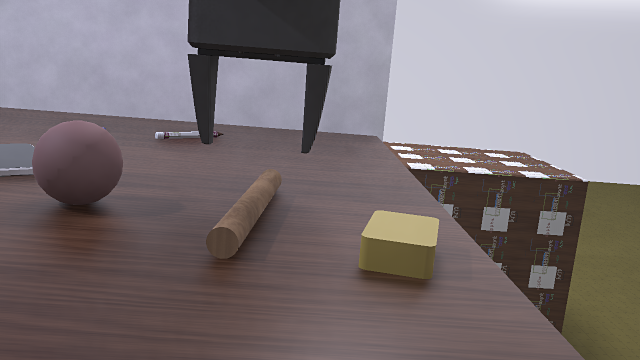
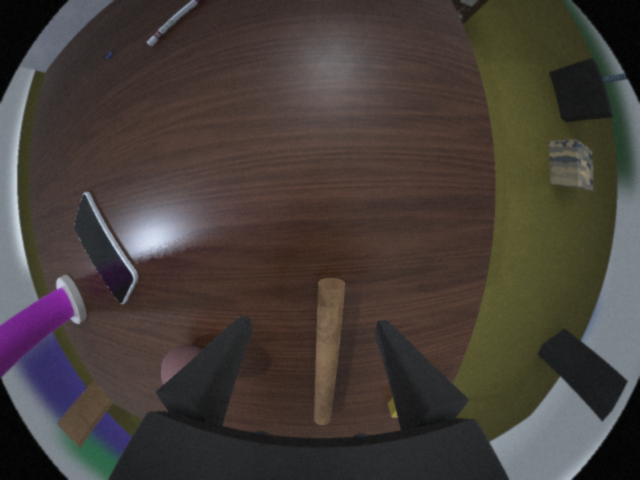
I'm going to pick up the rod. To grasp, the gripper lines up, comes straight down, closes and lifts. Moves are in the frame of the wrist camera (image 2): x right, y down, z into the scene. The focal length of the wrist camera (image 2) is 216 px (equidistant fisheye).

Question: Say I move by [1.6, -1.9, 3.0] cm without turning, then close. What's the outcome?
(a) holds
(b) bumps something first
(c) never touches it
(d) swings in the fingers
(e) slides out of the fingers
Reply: a

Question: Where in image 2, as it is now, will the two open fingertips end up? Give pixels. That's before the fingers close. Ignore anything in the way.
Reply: [280, 291] and [386, 293]

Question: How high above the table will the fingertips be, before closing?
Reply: 1.2 cm
